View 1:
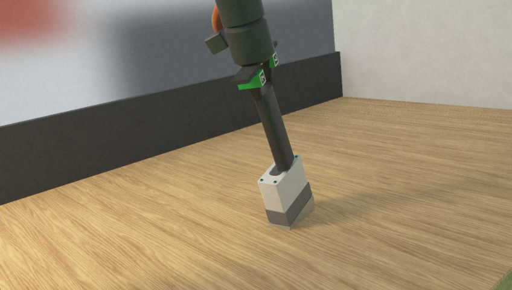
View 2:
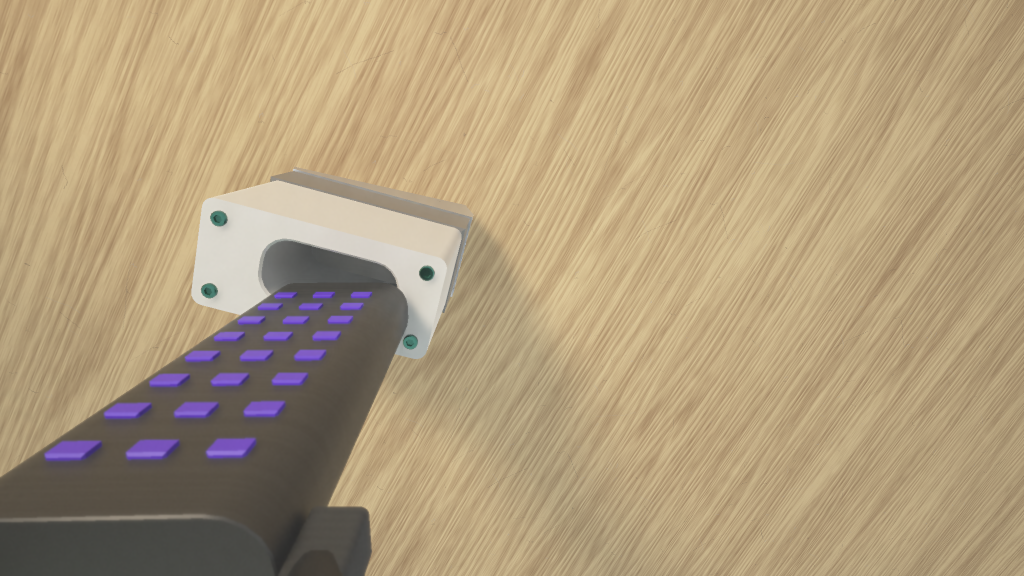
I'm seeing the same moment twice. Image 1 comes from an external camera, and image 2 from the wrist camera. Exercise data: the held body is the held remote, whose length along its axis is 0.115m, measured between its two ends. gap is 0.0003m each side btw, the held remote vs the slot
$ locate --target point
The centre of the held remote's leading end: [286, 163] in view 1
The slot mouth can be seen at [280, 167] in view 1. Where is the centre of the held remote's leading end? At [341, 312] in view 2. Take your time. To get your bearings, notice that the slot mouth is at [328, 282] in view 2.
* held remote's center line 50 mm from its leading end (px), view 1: [276, 133]
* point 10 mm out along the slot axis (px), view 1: [278, 161]
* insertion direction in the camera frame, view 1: [0.27, 0.84, 0.46]
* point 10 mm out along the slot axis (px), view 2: [318, 292]
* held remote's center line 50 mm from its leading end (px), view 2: [286, 373]
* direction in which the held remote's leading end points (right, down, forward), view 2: [-0.05, -0.23, 0.97]
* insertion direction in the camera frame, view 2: [0.01, -0.28, 0.96]
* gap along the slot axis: 2 mm
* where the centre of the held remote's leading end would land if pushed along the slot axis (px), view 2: [343, 310]
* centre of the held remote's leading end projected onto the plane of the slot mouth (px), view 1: [286, 165]
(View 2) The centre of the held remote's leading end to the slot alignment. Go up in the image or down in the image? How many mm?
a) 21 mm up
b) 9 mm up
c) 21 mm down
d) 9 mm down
b
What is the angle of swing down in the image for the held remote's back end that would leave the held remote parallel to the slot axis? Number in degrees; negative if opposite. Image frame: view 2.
+3.0
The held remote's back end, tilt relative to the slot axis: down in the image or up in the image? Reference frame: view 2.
up
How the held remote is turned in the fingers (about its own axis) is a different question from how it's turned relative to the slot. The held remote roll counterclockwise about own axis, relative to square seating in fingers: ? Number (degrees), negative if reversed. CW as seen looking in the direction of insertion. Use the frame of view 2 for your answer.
+0.1
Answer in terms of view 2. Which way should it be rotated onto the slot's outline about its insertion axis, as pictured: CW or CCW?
CW
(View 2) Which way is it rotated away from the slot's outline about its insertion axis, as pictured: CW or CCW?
CCW
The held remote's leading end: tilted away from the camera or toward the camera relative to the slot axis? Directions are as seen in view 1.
toward
